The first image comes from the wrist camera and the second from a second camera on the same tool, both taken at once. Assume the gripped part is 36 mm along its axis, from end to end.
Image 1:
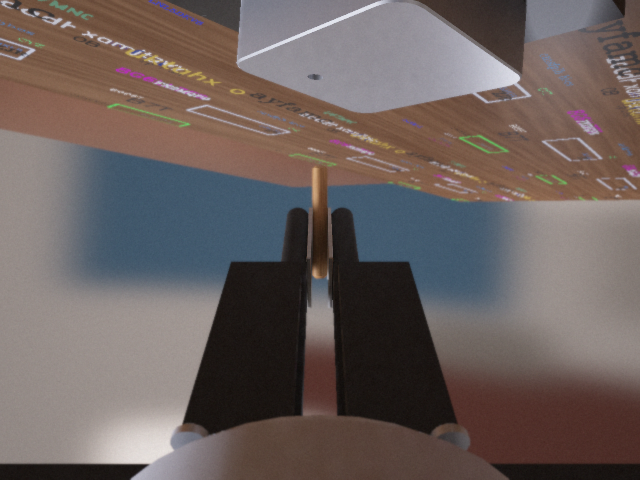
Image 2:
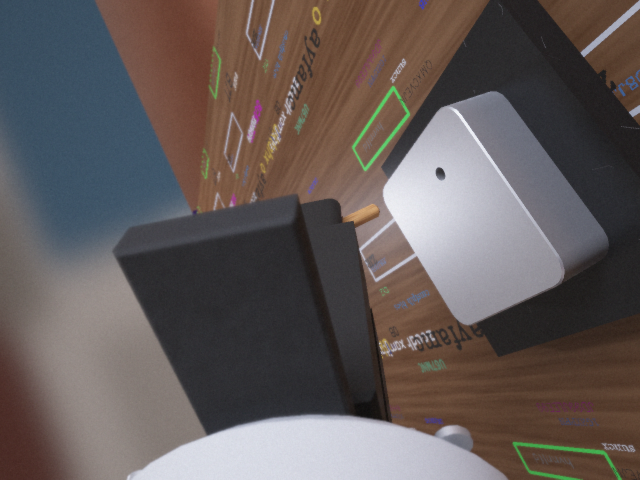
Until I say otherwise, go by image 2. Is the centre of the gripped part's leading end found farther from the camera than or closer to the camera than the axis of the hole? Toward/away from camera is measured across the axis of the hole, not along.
farther
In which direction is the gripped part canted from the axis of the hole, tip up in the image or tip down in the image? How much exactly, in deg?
up, 3 degrees
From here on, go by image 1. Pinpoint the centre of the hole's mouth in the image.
x=315, y=77
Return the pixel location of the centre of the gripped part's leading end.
x=319, y=166
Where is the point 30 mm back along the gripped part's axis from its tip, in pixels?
x=319, y=259
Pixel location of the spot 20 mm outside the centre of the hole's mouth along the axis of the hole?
x=310, y=138
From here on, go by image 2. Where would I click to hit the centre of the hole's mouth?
x=440, y=174
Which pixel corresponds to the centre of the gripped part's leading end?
x=377, y=209
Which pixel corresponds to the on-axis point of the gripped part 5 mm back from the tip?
x=364, y=215
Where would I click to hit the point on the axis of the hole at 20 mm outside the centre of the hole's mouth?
x=396, y=191
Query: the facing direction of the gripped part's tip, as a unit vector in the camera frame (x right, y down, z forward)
[0.85, -0.41, 0.34]
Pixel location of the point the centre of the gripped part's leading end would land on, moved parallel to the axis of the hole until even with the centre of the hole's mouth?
x=441, y=183
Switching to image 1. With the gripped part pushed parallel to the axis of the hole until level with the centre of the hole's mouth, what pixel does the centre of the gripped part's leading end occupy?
x=326, y=77
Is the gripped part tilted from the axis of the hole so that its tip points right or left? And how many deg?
left, 4 degrees
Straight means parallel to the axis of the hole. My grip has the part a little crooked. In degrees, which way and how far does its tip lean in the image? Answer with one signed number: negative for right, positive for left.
4°
